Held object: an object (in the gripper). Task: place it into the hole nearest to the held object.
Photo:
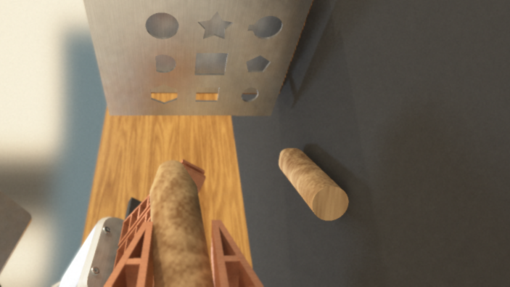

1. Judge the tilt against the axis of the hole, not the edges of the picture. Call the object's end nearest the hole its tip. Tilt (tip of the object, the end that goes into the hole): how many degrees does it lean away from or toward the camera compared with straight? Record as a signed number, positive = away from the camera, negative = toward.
9°
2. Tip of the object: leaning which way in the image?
Left
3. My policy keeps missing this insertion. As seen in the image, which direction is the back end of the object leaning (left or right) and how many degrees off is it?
Right, 6 degrees
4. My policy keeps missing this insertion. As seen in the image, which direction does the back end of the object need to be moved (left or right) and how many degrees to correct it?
Left, 6 degrees
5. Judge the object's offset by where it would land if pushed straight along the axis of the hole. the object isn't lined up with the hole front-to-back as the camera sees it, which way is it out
back, away from the camera
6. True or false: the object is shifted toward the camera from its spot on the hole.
False
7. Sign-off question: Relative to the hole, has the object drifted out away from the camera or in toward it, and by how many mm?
Out away from the camera, 2.1 mm
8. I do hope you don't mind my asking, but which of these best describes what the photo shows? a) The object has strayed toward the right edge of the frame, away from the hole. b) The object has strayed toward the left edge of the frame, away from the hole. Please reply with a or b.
a
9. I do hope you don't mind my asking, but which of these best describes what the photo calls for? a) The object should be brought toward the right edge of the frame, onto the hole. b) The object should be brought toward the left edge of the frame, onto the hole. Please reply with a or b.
b
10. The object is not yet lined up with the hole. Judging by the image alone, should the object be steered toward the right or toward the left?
Toward the left
